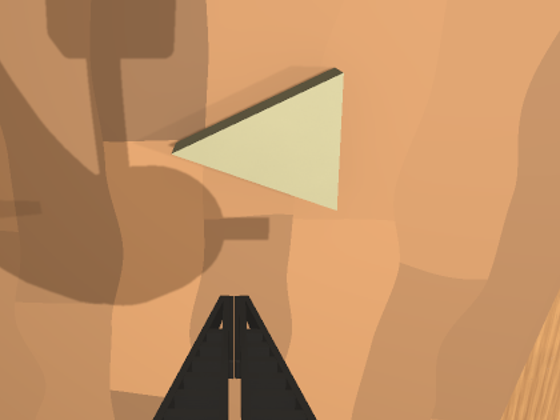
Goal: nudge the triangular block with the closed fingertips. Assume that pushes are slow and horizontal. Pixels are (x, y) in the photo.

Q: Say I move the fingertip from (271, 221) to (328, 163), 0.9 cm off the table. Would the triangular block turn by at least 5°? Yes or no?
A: Yes
